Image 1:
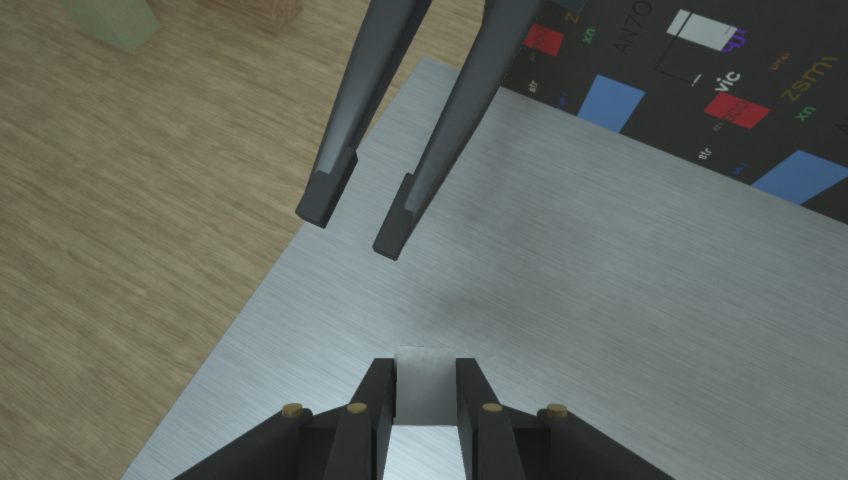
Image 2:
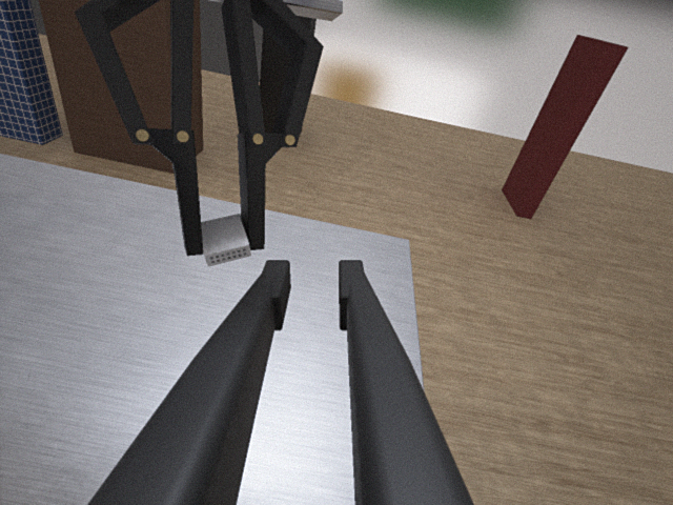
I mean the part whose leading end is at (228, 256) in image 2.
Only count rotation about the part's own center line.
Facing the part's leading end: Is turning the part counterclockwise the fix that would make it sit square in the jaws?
no
